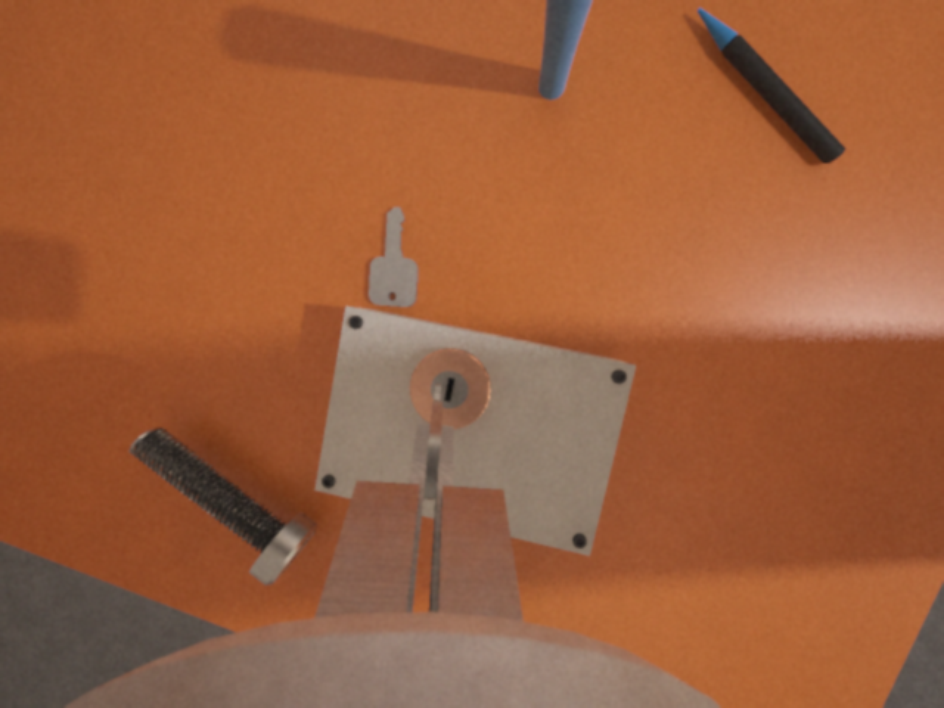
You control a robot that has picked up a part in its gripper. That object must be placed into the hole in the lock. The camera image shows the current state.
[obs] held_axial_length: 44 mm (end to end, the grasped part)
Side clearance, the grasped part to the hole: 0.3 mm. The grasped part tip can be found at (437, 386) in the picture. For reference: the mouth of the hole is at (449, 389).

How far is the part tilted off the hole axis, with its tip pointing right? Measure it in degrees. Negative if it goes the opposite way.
-6.8

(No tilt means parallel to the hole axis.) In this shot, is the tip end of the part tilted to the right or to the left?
It's tilted to the left.

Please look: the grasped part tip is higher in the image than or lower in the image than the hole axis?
Higher

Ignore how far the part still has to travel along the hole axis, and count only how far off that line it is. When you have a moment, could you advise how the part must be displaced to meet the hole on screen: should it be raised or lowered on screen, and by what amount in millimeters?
Lowered, 2.6 mm

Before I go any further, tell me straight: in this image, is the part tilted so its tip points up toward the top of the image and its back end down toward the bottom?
Yes

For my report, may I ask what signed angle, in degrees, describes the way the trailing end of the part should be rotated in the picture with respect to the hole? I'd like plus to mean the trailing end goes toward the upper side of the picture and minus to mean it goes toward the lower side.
+22.4°

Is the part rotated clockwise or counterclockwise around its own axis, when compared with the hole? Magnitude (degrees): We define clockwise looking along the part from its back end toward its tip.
3.7° counterclockwise
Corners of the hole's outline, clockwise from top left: (448, 377), (455, 378), (450, 402), (443, 400)
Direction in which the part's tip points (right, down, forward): [-0.04, -0.45, 0.89]

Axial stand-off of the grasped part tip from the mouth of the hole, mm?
Can't tell exactly when looking along the axis: probably 2 to 17 mm. A side view would settle it.
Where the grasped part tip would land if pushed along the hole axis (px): (441, 382)
